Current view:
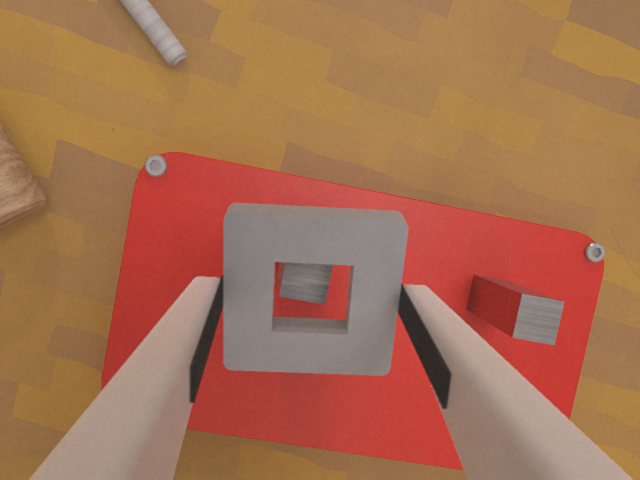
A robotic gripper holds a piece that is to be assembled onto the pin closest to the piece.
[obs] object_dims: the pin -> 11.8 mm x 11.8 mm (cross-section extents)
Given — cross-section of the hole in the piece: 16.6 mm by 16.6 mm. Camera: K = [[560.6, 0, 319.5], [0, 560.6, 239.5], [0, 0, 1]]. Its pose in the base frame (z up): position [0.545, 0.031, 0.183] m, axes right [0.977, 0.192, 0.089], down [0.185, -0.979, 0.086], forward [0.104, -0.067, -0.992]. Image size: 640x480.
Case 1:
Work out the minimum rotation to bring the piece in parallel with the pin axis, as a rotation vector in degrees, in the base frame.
[-17, 0, 0]

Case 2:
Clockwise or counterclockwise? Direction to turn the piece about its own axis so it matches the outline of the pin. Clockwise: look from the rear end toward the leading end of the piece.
clockwise

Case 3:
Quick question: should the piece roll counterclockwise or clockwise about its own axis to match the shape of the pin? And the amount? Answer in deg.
9° clockwise

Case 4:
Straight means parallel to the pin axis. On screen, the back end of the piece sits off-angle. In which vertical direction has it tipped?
Down

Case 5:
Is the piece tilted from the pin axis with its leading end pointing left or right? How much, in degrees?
3° right

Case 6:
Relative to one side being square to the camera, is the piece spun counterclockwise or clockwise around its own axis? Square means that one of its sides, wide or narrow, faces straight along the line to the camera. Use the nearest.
clockwise

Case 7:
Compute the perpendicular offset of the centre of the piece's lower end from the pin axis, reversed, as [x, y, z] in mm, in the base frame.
[0.0, -0.5, 0.0]
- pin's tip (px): (306, 277)
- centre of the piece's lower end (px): (311, 285)
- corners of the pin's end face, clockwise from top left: (288, 250), (334, 258), (325, 304), (279, 296)
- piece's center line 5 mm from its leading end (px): (311, 296)
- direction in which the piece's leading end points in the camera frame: [-0.03, -0.37, 0.93]

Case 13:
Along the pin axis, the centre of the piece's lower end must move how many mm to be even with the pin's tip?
Can't tell exactly from nearly end-on: probably 12 to 27 mm. A look from the side would help.
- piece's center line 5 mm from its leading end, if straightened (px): (313, 289)
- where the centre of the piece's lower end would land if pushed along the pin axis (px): (307, 275)
